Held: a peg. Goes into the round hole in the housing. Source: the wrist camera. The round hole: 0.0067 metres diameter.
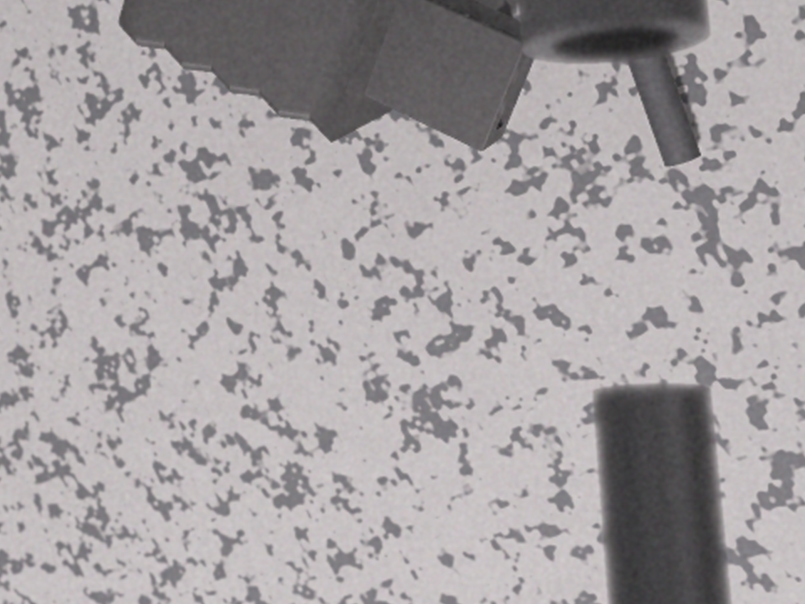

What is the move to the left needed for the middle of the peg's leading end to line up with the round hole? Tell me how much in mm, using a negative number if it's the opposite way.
+0.4
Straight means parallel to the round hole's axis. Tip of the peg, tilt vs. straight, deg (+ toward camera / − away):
-6.6°
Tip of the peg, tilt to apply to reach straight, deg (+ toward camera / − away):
6.6°
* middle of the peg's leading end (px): [650, 390]
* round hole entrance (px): [614, 42]
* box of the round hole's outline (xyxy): [551, 27, 679, 56]
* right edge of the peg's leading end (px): [709, 389]
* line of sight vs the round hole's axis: 77.2°
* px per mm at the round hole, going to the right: 19.2
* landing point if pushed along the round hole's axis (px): [621, 41]
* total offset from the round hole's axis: 0.4 mm
